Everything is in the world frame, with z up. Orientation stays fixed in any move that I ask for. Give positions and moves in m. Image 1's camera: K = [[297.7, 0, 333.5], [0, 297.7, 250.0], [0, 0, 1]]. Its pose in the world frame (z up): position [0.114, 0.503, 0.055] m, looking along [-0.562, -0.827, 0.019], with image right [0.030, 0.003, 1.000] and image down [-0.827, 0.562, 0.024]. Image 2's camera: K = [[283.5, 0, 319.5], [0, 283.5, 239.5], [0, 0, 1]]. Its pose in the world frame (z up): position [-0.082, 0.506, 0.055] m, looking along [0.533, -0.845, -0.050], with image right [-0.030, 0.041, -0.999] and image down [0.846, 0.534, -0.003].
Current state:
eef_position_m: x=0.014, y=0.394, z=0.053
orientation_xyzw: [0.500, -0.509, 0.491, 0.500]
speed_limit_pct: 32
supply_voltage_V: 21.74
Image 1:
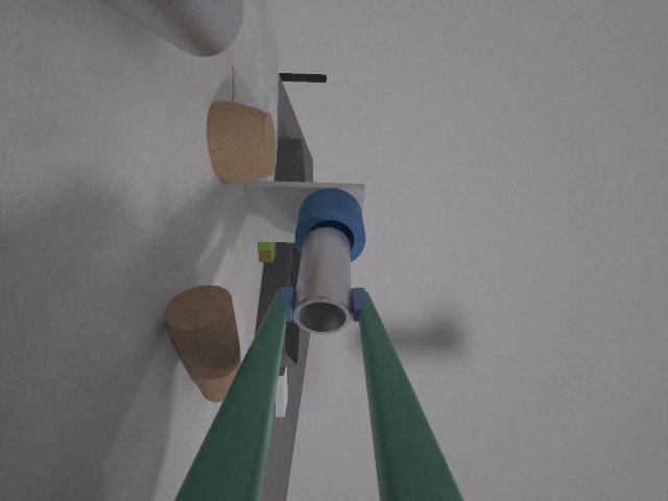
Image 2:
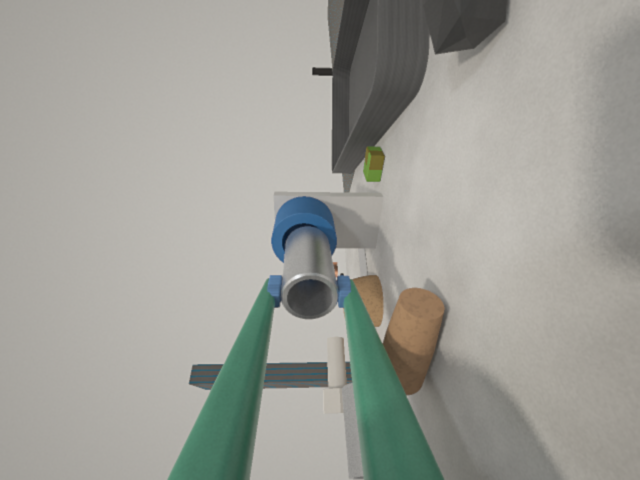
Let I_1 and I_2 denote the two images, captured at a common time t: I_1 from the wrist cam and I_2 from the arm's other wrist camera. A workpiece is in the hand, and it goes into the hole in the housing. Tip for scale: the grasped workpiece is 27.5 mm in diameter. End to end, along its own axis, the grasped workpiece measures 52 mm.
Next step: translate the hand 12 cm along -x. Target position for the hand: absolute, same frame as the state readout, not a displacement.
x=-0.106, y=0.394, z=0.053

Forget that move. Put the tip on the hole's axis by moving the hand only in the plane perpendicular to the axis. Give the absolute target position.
x=0.015, y=0.394, z=0.055
